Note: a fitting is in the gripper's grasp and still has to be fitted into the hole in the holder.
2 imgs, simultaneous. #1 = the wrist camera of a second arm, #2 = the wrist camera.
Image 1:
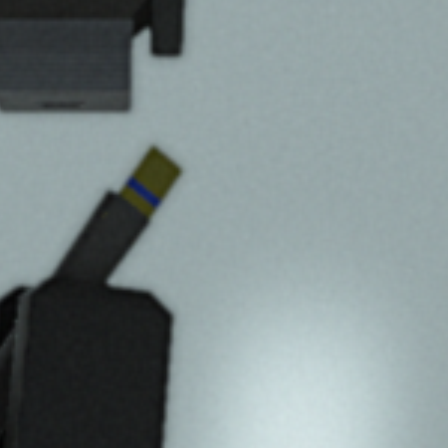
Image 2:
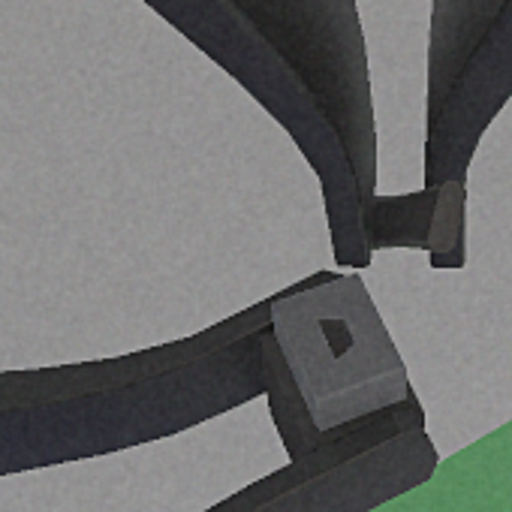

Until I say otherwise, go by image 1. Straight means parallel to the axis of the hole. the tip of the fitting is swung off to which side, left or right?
right
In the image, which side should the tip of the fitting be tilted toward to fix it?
Left
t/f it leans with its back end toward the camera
true
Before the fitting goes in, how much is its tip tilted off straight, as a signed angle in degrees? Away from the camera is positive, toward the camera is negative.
+2.4°
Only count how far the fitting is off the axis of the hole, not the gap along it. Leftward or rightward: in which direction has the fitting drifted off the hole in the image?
Rightward
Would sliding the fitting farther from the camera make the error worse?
Yes
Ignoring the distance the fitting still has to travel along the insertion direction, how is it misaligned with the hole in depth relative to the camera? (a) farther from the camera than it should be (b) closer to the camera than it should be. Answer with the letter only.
a
